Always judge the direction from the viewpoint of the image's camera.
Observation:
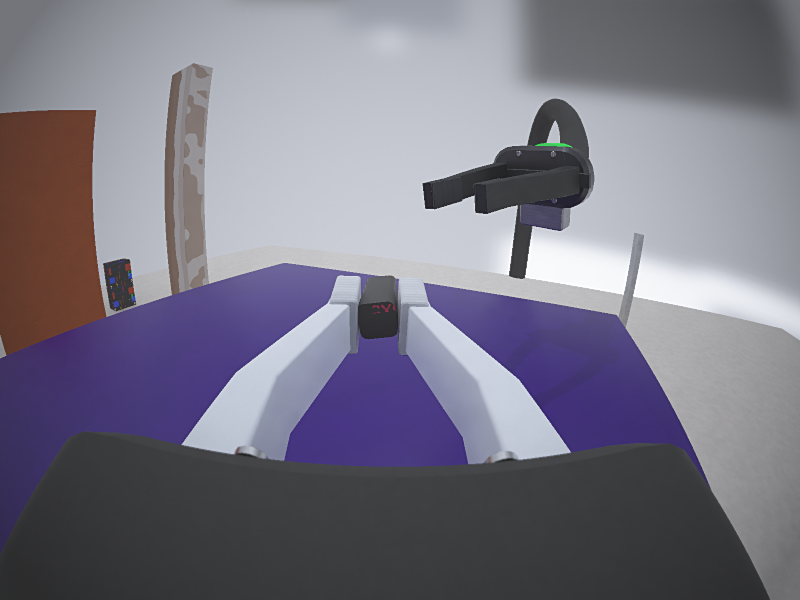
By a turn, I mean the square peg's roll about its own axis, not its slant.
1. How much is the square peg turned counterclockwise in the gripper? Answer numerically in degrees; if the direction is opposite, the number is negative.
9
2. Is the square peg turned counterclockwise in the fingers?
Yes
